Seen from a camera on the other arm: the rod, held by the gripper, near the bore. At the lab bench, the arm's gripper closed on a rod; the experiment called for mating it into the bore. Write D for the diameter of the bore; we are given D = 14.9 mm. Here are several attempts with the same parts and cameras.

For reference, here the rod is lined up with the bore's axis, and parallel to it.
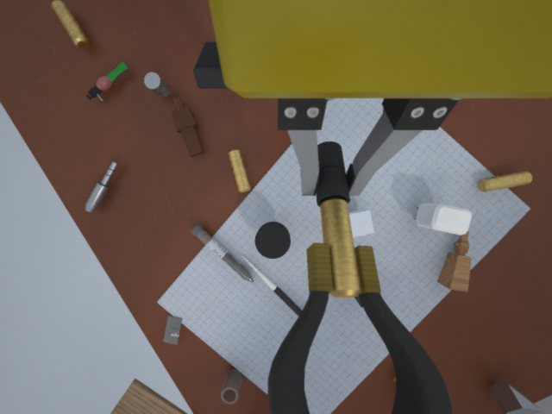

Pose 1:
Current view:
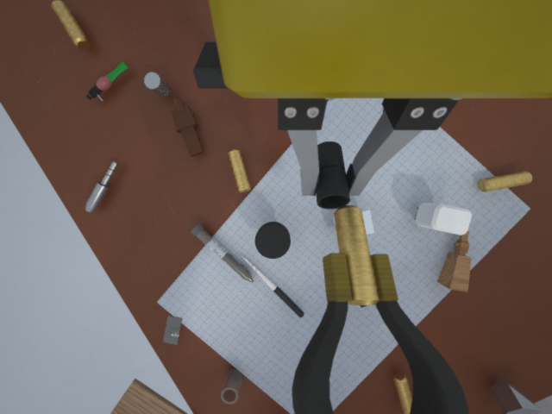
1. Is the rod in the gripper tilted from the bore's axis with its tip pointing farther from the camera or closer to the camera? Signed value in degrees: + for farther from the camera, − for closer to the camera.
-3
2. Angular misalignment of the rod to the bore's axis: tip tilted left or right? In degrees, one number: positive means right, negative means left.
-1
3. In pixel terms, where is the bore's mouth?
(333, 202)
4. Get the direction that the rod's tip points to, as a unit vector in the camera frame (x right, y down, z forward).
[-0.02, -0.91, 0.41]

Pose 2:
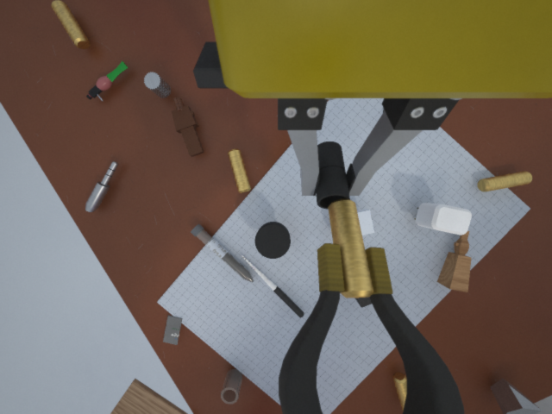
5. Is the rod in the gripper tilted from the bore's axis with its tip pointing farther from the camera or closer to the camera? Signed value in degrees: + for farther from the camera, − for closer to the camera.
-1
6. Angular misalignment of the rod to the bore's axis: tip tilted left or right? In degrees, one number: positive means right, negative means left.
-2
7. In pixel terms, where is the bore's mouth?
(333, 202)
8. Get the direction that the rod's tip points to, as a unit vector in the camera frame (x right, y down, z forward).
[-0.02, -0.90, 0.45]

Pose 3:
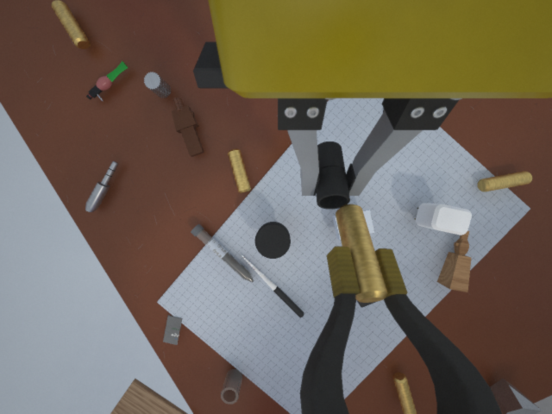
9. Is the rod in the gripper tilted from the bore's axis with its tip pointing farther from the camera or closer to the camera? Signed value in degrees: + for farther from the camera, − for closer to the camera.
7
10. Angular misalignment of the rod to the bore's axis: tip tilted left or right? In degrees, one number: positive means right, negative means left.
-4
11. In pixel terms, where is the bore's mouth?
(333, 202)
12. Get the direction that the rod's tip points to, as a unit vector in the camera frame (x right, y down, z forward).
[-0.03, -0.82, 0.57]

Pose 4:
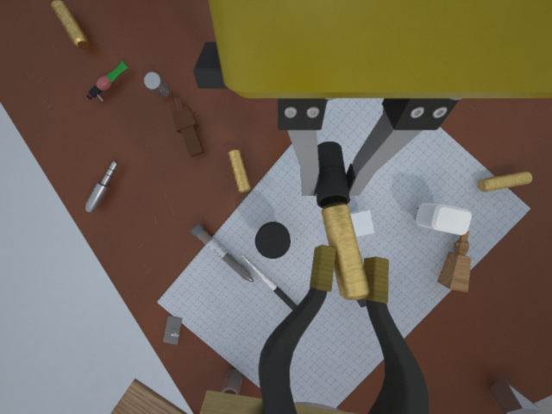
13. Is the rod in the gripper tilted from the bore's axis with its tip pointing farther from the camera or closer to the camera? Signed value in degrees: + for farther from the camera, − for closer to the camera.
-16
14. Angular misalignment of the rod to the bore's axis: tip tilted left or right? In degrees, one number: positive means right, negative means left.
-6
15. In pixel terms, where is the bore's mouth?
(333, 202)
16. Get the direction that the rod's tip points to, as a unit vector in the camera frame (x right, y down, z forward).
[-0.17, -0.96, 0.22]

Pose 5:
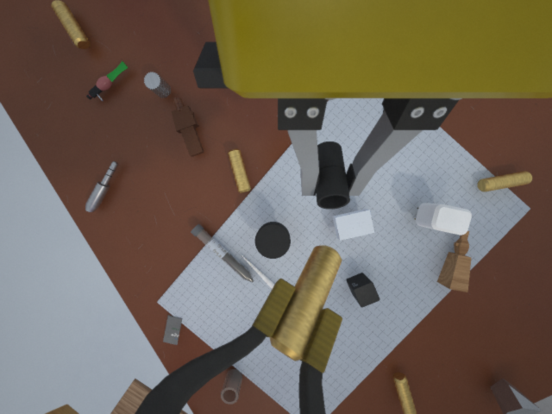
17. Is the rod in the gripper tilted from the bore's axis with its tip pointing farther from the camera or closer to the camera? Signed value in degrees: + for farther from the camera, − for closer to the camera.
17
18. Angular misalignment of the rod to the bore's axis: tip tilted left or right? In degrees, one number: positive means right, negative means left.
25
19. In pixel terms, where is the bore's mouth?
(333, 202)
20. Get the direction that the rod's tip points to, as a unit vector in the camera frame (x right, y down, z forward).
[0.49, -0.70, 0.51]
